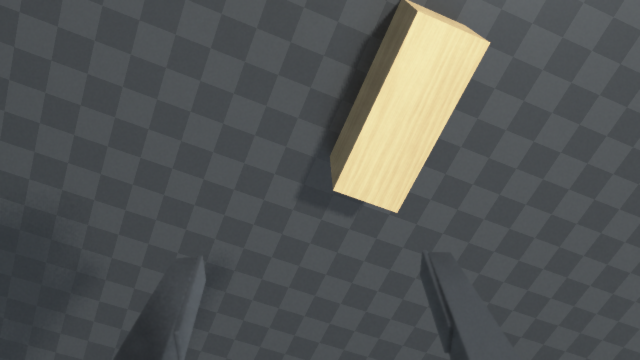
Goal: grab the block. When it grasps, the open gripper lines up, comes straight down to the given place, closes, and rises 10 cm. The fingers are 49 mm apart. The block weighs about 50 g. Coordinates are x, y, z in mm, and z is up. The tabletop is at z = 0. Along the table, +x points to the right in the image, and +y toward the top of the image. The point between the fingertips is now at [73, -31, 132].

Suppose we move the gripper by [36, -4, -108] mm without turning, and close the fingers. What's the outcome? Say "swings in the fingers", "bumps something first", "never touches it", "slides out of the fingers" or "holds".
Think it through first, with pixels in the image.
Open fingertips: [337, 117] and [454, 115]
Their height above the table: 24 mm
Way in: clear.
The fingers overlap it by 11 mm from their tips.
Width at the pads: 35 mm
Once gripped, the pads press on it about 20° from head-on.
Weight: about 50 g
Center of mass: [399, 107], 2 mm horizontally from the middle of where it's gripped
The pads can hold that.
Answer: holds
